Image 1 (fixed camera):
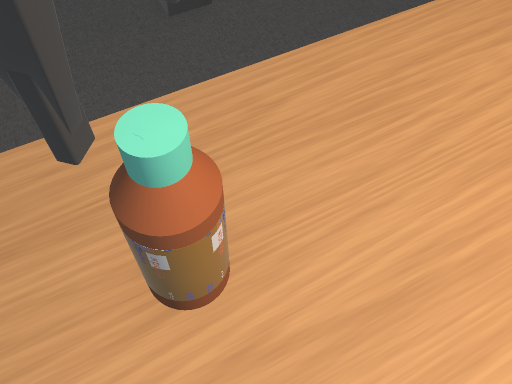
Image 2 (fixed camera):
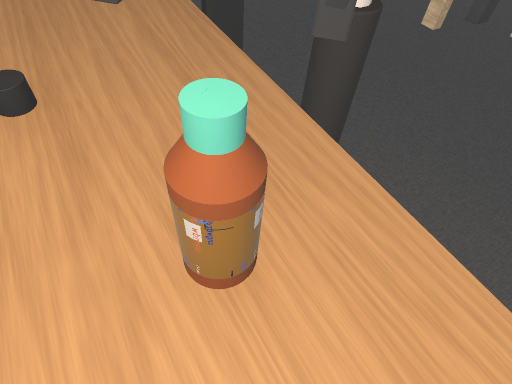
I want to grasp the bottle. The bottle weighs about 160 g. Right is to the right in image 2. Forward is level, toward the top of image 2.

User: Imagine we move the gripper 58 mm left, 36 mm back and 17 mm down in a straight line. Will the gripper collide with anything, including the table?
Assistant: No.
